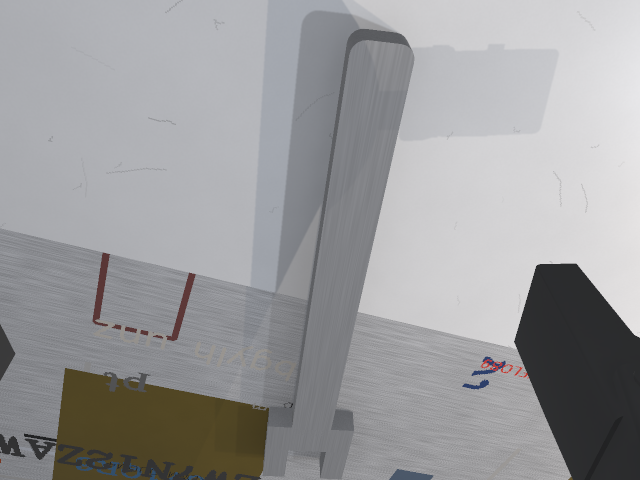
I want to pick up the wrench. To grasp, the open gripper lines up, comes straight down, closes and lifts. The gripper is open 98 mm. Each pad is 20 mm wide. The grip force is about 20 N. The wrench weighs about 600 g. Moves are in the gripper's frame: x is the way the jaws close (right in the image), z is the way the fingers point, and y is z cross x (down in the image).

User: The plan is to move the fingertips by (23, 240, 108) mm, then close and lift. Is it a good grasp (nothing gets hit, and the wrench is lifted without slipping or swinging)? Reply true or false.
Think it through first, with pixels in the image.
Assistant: Open fingertips: (260, 472) and (421, 468)
Their height above the table: 5 mm
Way in: clear.
The fingers overlap it by 7 mm from their tips.
Width at the pads: 46 mm
Once gripped, the pads press on it head-on.
Weight: about 600 g
Center of mass: (327, 334), 114 mm horizontally from the middle of where it's gripped
That's more twist than the pads can resist.
Answer: false
